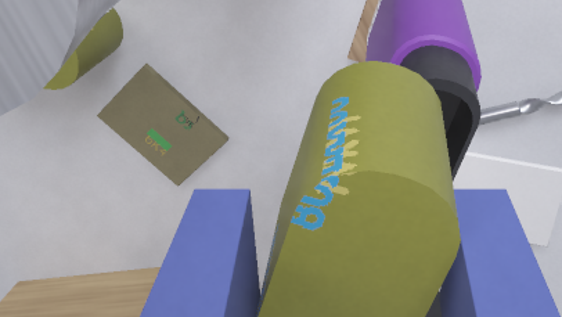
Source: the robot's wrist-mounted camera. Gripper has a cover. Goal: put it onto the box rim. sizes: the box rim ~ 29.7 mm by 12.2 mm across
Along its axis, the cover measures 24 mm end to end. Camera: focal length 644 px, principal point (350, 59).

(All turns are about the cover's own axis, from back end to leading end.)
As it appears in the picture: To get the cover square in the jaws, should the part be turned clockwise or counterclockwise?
counterclockwise

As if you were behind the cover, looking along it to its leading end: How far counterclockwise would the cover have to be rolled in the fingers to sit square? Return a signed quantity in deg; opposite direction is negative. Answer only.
17

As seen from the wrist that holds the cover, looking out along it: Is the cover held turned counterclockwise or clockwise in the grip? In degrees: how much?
clockwise, 17 degrees
